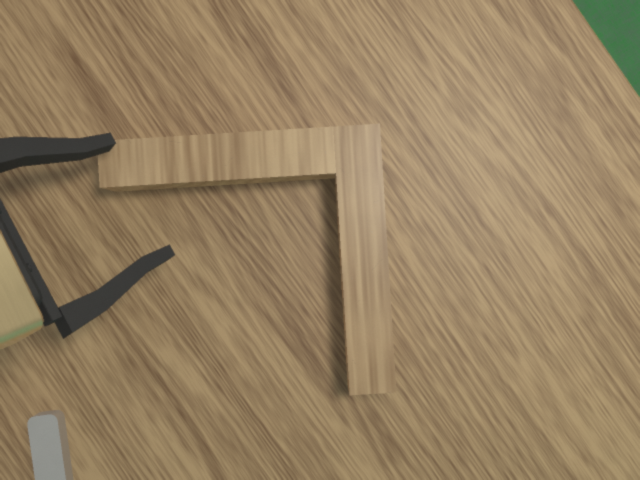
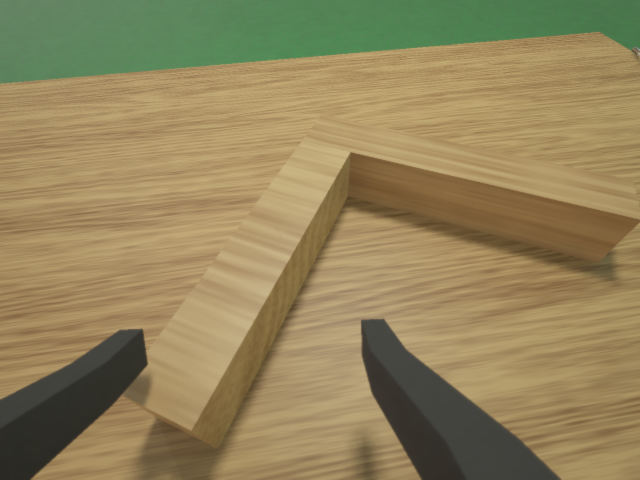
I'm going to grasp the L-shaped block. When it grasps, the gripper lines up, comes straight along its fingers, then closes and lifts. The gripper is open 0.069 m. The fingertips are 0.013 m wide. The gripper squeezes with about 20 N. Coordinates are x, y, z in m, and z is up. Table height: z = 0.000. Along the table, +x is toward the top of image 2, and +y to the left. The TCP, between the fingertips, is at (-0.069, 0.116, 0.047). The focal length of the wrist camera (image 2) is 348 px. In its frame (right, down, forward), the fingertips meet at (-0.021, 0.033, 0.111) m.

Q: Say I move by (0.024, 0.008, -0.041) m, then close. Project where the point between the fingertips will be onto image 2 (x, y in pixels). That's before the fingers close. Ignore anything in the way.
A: (257, 328)

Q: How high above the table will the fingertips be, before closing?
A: 0.006 m

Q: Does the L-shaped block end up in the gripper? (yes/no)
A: no

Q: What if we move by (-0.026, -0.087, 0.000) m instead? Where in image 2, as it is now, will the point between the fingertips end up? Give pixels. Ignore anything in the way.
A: (562, 431)

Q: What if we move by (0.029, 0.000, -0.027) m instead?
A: (272, 303)

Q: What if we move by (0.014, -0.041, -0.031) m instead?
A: (368, 339)

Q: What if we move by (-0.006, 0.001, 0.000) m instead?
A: (246, 360)

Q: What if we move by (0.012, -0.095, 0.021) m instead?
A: (571, 271)

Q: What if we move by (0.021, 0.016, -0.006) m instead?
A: (219, 294)

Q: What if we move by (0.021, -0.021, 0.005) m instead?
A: (318, 276)

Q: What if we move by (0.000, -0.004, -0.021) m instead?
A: (275, 365)
